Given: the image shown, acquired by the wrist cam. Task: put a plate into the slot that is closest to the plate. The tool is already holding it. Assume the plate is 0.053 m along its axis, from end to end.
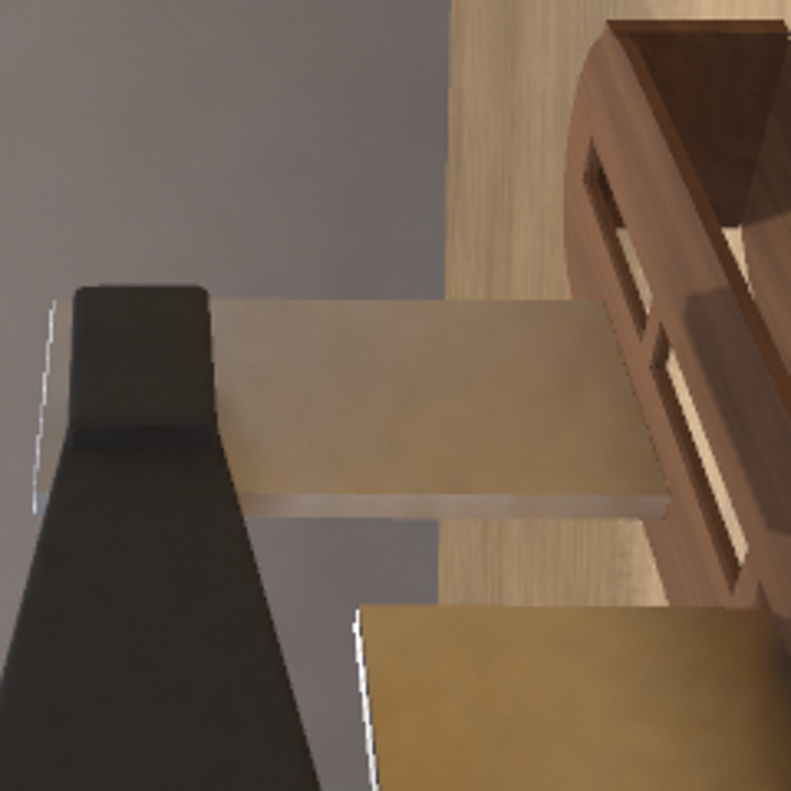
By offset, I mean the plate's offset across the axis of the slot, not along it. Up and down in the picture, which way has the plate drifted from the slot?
Up
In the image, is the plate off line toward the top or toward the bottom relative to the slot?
Toward the top
